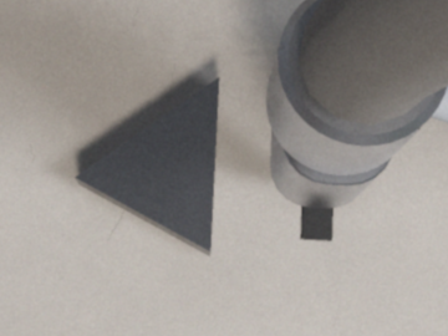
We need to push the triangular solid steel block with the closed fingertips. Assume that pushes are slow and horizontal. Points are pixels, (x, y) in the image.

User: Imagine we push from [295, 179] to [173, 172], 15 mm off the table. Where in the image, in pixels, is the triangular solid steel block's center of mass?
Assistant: [168, 171]

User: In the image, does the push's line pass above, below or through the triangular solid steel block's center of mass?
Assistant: Through it

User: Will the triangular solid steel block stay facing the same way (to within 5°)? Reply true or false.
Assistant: true
